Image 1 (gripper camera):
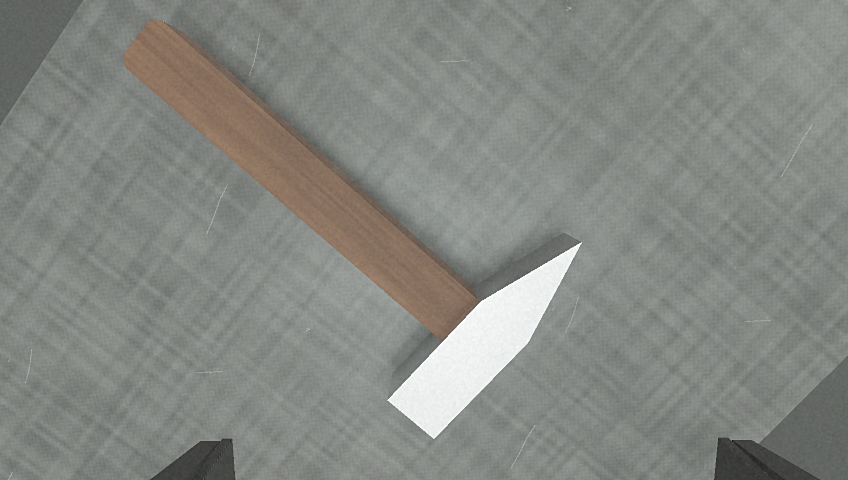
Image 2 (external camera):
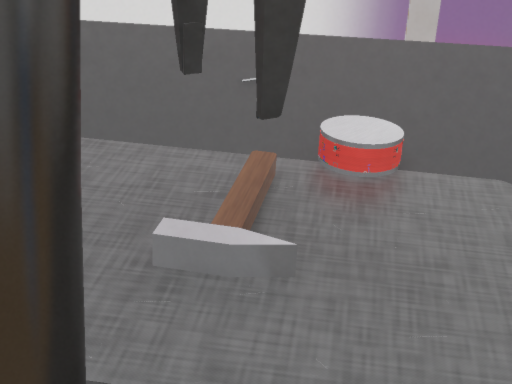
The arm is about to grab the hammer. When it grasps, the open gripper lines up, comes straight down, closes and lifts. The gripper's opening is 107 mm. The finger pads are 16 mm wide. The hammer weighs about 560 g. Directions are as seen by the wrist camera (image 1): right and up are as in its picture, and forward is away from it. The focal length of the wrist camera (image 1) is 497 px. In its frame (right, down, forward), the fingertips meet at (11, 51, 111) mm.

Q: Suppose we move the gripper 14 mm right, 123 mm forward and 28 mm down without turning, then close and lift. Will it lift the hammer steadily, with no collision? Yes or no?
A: No

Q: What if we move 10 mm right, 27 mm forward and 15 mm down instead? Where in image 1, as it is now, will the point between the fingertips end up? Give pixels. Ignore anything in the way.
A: (498, 478)
